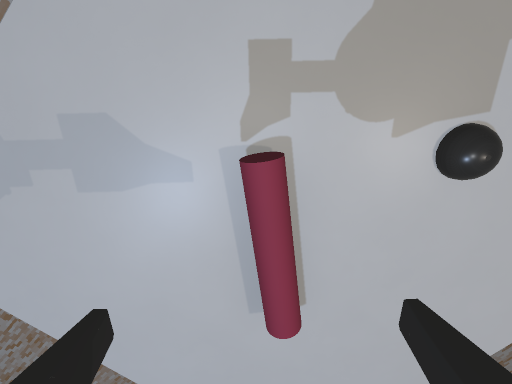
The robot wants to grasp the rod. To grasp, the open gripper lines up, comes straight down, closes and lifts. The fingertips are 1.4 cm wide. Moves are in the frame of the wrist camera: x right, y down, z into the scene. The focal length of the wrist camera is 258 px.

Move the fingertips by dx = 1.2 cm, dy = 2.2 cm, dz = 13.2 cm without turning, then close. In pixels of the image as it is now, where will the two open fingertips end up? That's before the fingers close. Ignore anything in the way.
(209, 270) and (329, 266)

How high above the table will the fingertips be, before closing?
1.9 cm

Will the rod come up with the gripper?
Yes.

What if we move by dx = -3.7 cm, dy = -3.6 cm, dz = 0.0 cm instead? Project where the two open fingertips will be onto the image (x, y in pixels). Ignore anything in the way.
(9, 222) and (301, 214)

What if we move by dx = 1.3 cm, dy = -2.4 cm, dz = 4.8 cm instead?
(183, 234) and (375, 229)
